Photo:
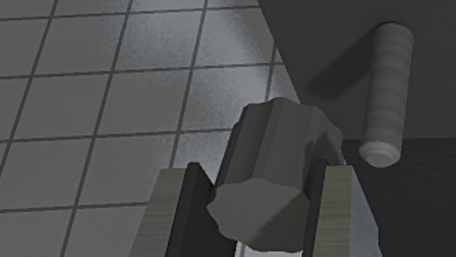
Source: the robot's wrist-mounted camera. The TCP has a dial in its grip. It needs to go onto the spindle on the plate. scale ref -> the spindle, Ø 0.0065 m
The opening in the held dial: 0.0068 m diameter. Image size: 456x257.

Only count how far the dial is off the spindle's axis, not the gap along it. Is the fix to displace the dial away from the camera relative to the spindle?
Yes
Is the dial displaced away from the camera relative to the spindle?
No
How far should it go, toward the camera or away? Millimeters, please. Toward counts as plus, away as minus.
-6.8 mm
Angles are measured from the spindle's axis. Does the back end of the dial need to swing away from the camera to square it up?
Yes
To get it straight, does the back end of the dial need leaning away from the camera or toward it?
Away from the camera
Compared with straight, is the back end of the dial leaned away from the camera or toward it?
Toward the camera
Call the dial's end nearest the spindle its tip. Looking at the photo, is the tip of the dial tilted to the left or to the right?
To the right.
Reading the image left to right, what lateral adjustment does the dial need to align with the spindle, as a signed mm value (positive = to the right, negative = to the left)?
+13.6 mm
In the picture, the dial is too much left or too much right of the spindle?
Too much left
